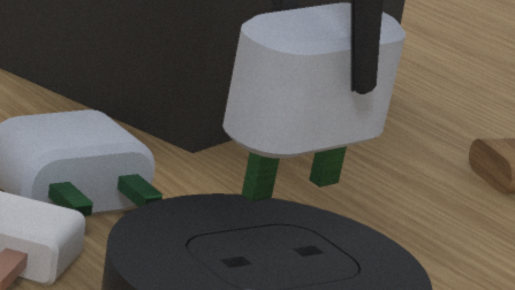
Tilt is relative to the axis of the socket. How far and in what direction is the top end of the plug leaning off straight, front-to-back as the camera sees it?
3° toward the camera

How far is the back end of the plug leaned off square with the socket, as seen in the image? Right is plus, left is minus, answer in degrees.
2°

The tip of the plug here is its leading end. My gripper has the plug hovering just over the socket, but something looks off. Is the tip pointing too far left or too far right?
Too far left.

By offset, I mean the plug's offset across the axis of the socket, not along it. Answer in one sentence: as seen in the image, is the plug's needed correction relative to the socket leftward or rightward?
Its needed correction is leftward.

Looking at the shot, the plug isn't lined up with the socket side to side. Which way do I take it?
Left

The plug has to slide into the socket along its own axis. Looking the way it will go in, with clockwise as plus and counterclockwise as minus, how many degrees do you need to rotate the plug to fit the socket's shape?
+7°

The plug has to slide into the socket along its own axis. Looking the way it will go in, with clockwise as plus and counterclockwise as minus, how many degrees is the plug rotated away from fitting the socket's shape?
-7°

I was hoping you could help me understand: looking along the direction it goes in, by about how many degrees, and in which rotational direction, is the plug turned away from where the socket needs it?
7° counterclockwise
